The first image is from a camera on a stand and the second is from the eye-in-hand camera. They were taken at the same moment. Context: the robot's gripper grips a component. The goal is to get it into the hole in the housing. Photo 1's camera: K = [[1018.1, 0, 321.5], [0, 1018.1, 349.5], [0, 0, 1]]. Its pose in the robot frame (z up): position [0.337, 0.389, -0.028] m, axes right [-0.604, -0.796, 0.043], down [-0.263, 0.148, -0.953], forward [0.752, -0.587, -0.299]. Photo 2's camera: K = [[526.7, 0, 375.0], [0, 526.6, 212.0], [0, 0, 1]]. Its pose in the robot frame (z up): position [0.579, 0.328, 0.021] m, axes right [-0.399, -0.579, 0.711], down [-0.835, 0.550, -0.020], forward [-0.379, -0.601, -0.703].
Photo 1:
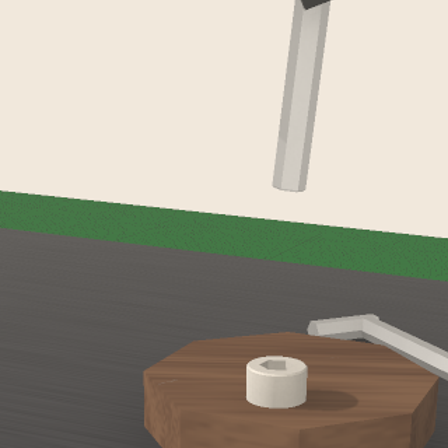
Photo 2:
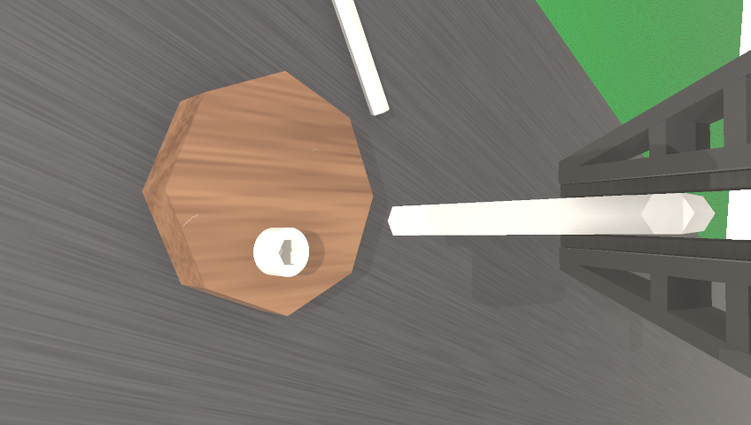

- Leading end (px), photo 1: (288, 189)
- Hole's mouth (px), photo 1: (277, 365)
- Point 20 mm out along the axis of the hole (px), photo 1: (279, 281)
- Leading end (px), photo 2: (396, 220)
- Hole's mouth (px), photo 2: (290, 252)
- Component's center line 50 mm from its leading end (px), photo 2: (622, 214)
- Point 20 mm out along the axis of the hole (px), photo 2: (336, 254)
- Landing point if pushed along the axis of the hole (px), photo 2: (294, 222)
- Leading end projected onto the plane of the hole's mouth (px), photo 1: (283, 353)
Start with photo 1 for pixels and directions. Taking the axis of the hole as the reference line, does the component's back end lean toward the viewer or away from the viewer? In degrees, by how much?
Away, 0.9°
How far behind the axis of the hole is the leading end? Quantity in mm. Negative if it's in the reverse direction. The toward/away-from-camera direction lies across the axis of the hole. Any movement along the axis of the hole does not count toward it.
8.6
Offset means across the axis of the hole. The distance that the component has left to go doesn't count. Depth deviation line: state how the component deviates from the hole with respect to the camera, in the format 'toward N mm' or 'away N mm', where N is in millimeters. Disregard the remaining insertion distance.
away 8.6 mm
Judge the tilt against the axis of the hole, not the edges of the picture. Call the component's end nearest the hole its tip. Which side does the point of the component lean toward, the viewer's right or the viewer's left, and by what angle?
The viewer's left, 5.4°
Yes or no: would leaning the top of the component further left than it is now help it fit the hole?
yes
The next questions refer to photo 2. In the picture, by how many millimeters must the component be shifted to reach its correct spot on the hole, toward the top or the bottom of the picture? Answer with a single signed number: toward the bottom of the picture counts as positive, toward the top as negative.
+8.7 mm
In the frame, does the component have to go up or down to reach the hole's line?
It has to go down in the frame.
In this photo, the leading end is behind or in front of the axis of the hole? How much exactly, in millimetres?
Behind, 1.2 mm
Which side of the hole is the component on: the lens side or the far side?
the far side
